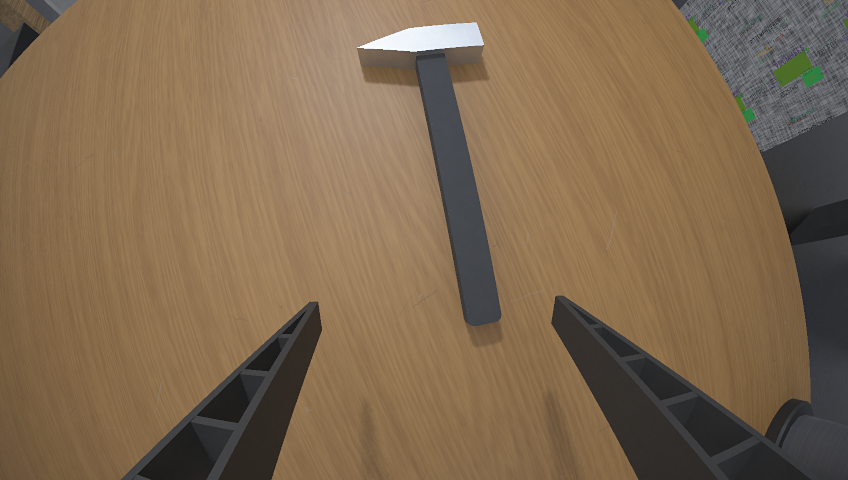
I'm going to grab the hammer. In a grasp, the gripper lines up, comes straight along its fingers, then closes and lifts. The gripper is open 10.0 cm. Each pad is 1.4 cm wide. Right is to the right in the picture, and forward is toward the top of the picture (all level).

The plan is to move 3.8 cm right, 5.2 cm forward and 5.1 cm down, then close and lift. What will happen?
It swings in the fingers, since they grip too far from its center of mass.
